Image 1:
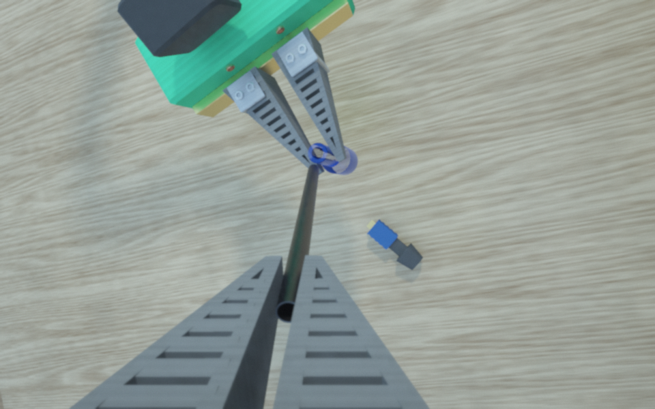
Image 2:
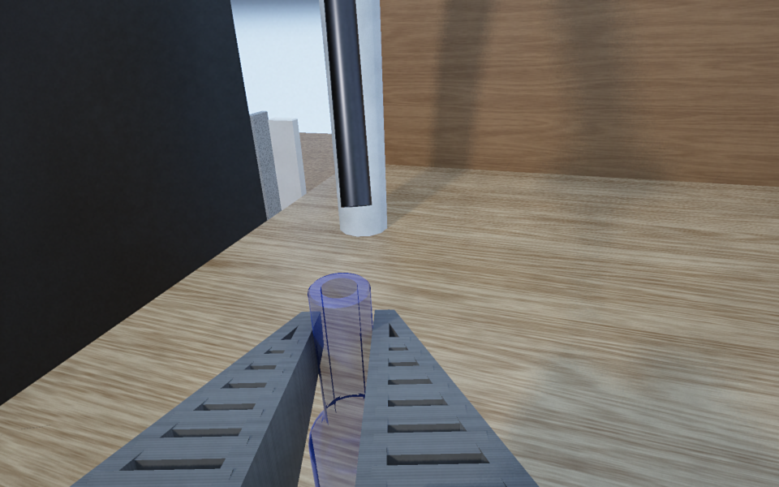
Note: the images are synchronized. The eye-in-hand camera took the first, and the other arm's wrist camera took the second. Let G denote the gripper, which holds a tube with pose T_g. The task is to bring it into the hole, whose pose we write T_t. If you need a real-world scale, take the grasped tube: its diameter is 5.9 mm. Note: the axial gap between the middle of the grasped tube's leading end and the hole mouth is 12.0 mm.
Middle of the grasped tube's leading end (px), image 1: [313, 169]
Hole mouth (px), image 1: [317, 153]
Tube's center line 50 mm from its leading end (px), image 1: [307, 206]
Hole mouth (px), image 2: [339, 287]
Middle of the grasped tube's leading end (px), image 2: [356, 206]
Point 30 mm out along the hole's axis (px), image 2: [322, 118]
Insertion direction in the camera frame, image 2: [0.03, 0.90, 0.44]
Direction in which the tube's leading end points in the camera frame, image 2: [0.08, 1.00, 0.05]
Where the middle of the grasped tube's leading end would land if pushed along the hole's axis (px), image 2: [360, 261]
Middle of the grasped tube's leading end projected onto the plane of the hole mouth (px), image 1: [320, 170]
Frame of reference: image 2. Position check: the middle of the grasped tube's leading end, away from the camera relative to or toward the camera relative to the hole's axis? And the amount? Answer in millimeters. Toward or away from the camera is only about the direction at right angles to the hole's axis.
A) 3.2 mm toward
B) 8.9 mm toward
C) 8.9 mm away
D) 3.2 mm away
C
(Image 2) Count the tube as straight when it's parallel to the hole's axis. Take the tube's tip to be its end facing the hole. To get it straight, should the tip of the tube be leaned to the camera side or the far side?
Lean it 24° to the far side.
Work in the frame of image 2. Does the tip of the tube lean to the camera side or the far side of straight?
It leans to the camera side, by 24°.
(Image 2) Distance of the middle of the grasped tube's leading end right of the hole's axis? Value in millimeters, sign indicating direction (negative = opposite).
+4.5
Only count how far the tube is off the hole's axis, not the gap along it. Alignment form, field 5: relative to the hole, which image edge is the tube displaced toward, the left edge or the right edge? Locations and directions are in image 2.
Right edge
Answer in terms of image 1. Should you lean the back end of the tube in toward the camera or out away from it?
away
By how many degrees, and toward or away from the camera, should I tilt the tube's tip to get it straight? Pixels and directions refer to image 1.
19 degrees, toward the camera.
